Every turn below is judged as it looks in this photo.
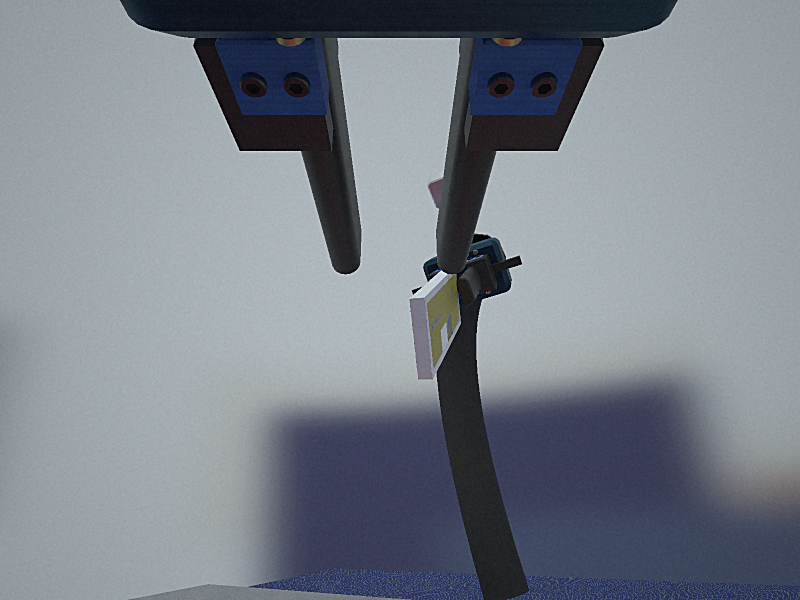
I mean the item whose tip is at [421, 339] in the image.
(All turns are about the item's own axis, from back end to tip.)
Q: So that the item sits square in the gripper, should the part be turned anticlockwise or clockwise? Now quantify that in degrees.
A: anticlockwise, 14°
